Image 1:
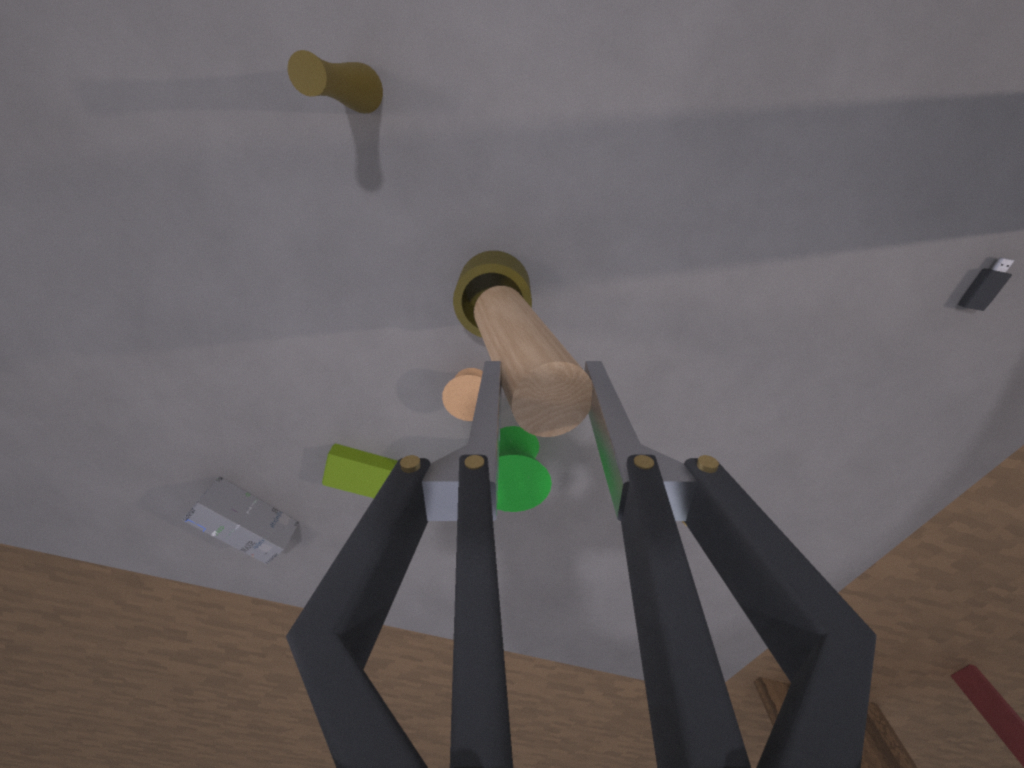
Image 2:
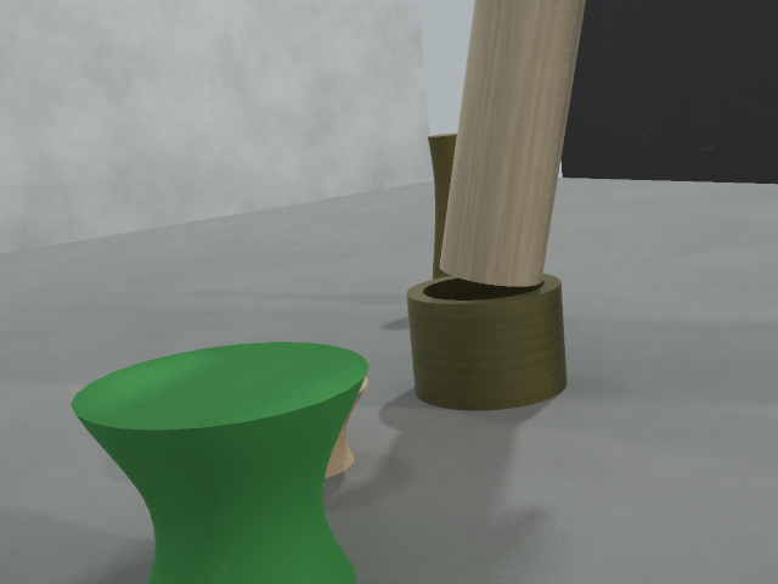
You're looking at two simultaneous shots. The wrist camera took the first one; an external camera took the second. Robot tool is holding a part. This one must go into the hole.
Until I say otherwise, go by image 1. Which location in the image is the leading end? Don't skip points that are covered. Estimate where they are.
(500, 311)

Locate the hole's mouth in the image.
(492, 303)

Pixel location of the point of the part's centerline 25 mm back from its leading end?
(509, 327)

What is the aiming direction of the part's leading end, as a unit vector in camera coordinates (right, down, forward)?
[-0.20, -0.43, 0.88]

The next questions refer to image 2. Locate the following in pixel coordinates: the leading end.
(490, 273)

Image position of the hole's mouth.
(483, 286)

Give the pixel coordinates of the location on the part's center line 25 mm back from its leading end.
(504, 179)

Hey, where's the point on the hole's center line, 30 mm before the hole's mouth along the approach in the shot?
(474, 175)

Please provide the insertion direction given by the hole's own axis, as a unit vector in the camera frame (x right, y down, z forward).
[0.09, 0.98, 0.20]

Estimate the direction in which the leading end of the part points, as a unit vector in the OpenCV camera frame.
[-0.12, 0.96, 0.24]

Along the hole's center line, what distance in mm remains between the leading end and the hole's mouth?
4 mm

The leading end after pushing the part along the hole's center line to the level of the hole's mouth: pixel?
(491, 289)

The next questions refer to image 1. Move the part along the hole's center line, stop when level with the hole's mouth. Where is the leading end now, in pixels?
(500, 308)

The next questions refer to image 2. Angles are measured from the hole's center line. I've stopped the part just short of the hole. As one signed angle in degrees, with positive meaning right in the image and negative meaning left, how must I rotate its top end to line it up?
-12°

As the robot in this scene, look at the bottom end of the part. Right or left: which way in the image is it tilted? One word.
left

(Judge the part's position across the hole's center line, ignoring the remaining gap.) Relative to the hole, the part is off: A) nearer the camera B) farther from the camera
A

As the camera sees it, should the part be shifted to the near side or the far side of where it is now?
the far side

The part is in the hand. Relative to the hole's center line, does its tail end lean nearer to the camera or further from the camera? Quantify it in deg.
1° nearer

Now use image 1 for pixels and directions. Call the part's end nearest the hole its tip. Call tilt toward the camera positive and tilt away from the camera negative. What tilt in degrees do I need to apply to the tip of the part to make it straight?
+5°
